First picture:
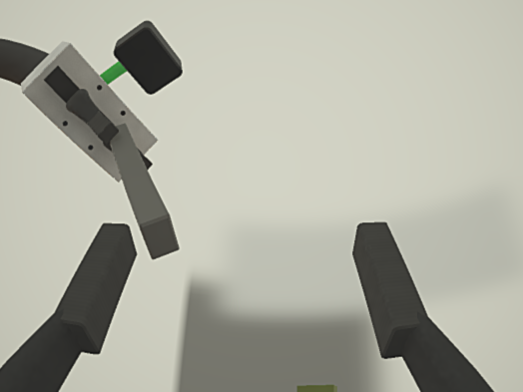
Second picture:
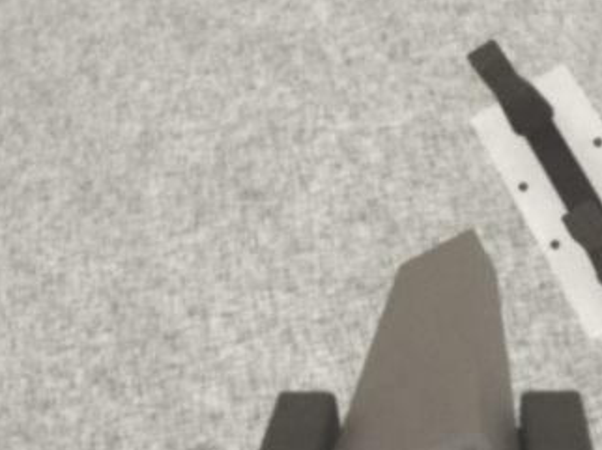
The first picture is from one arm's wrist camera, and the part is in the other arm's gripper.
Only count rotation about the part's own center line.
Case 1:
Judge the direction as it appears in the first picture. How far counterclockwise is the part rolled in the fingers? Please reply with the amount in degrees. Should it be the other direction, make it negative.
-27
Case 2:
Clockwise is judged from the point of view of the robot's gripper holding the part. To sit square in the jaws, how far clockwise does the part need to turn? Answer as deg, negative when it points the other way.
27
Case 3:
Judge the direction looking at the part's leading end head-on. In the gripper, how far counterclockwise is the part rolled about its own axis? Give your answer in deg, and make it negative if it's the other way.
-27
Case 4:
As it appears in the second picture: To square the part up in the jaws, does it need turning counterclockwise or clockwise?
Clockwise
